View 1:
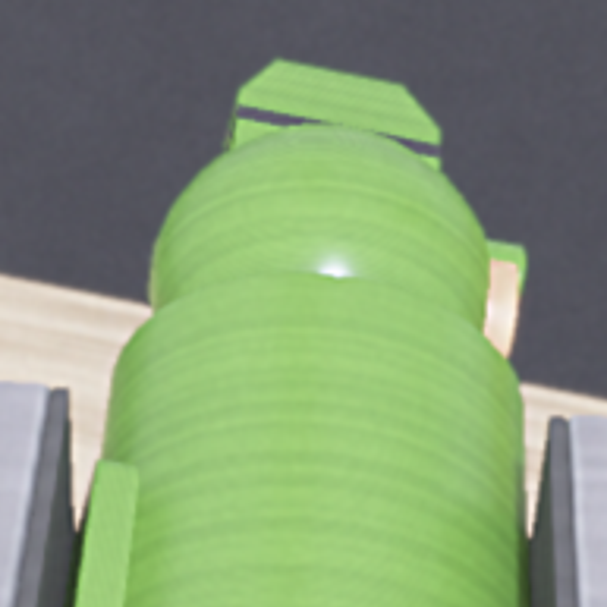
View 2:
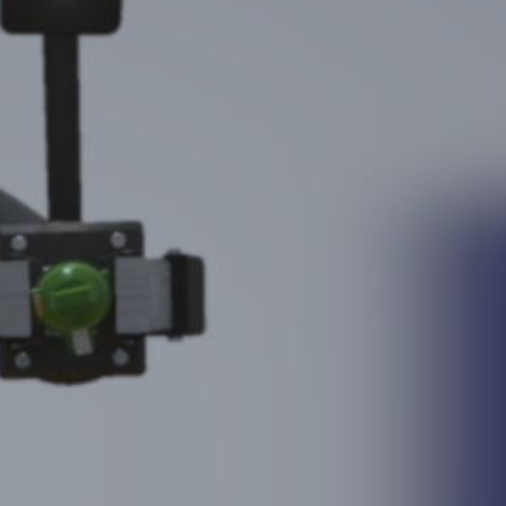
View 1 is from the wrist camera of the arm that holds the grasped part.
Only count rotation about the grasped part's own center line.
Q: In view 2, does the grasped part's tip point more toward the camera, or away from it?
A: Toward

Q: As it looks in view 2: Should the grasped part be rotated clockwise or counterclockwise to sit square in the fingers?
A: Clockwise
